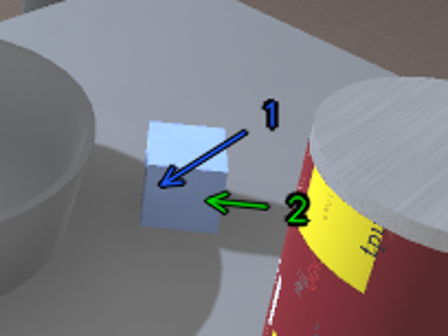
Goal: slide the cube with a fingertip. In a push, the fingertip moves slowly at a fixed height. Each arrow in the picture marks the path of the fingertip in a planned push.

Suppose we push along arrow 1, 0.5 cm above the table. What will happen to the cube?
It slides, and turns counterclockwise by about 35° (seen from above).
